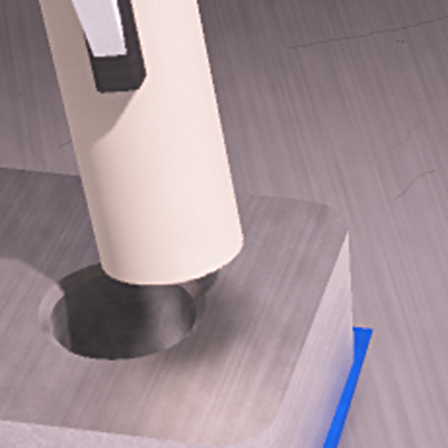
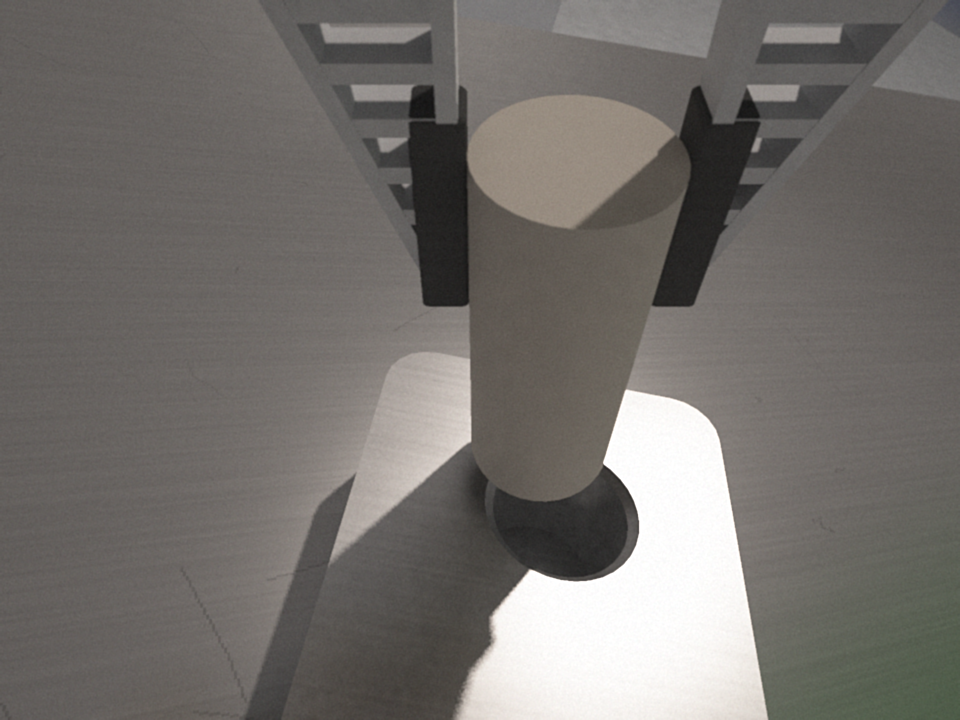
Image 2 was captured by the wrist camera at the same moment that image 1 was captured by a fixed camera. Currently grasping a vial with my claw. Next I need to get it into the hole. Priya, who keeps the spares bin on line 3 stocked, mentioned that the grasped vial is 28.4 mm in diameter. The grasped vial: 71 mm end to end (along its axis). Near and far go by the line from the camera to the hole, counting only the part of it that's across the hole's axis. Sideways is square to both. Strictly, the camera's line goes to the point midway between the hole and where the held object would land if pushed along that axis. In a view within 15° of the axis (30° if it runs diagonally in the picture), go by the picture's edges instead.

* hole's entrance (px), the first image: (122, 308)
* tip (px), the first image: (173, 255)
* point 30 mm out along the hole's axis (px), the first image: (104, 182)
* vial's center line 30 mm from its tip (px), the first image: (143, 115)
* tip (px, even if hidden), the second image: (538, 441)
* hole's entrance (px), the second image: (563, 508)
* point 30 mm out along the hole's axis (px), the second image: (603, 416)
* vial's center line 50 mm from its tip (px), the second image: (561, 271)
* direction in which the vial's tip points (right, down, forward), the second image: [0.00, 0.61, 0.79]
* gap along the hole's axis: 8.7 mm
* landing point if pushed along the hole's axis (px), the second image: (529, 466)
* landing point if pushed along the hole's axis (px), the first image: (177, 290)

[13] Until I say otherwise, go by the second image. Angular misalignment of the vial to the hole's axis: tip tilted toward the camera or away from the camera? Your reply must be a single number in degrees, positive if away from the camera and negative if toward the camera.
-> 9.9

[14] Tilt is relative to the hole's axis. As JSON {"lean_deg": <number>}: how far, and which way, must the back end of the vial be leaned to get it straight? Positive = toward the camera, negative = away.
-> {"lean_deg": -9.9}

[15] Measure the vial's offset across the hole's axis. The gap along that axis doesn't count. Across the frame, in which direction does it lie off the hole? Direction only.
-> left

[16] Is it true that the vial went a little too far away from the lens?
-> Yes

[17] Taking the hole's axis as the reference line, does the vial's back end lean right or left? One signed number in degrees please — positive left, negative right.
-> 5.5
